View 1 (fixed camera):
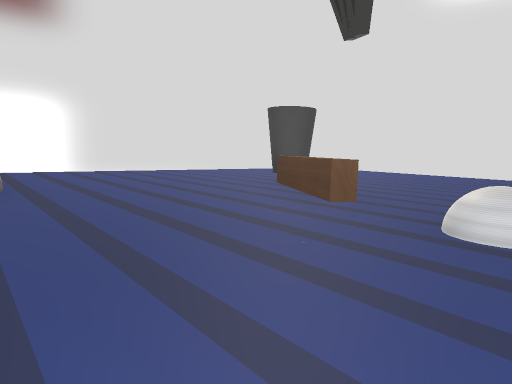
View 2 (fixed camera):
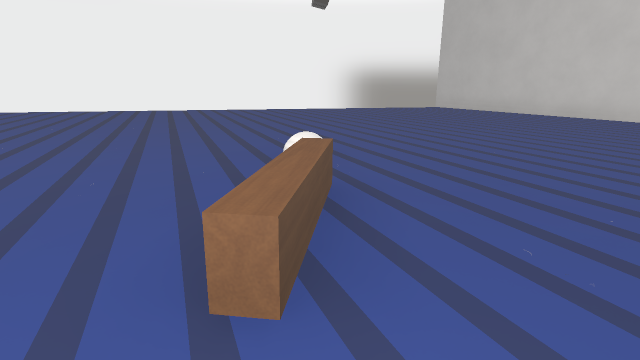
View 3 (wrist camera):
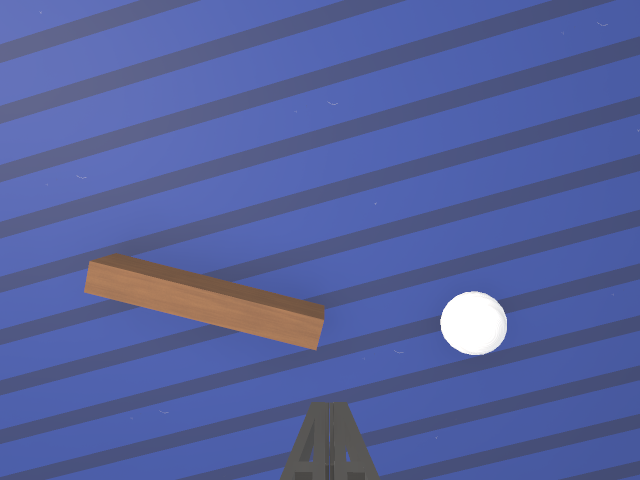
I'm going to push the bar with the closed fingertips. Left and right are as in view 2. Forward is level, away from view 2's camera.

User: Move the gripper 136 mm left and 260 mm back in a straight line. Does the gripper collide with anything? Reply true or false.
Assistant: false
